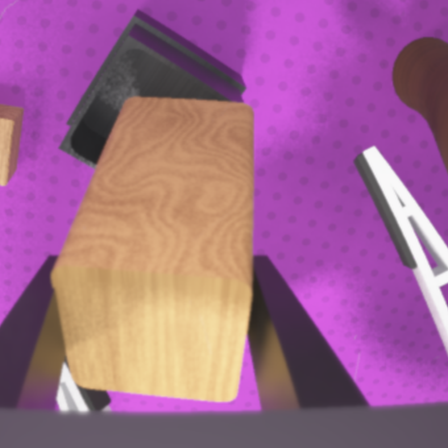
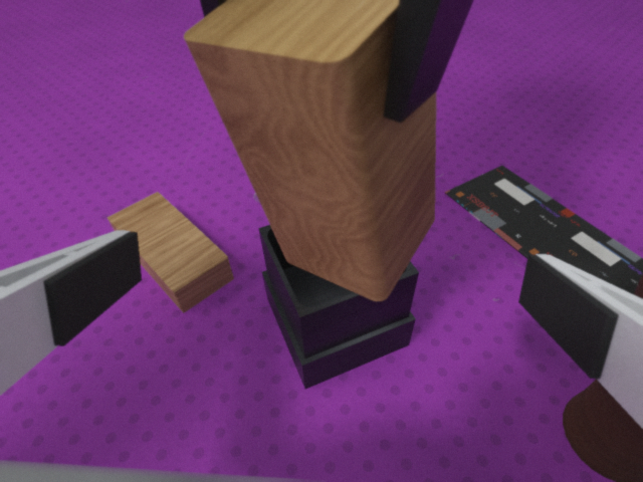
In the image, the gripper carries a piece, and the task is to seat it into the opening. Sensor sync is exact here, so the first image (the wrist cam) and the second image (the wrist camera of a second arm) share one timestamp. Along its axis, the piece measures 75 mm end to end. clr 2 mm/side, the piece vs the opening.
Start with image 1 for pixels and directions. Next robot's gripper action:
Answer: Swing the piece's back end 5 degrees right and 10 degrees toward the camera, pivoting on its tip. Turn it 33 degrees clockwise, as seen from its back end. Shift the piece 12.4 mm left and 2.4 mm toward the camera. Then slide it straight in.
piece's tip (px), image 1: [187, 156]
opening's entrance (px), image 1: [150, 128]
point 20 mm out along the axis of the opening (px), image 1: [147, 149]
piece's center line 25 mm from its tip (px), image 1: [178, 202]
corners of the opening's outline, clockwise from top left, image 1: [129, 42], [240, 112], [169, 208], [64, 146]
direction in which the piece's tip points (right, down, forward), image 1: [0.14, -0.69, 0.71]
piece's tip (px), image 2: [359, 237]
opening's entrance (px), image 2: [334, 249]
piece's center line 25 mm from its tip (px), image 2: [348, 183]
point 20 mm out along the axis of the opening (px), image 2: [334, 210]
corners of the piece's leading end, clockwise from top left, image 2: [341, 183], [438, 214], [383, 305], [281, 259]
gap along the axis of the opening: 16.3 mm
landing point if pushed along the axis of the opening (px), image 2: [358, 268]
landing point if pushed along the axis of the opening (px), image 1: [187, 138]
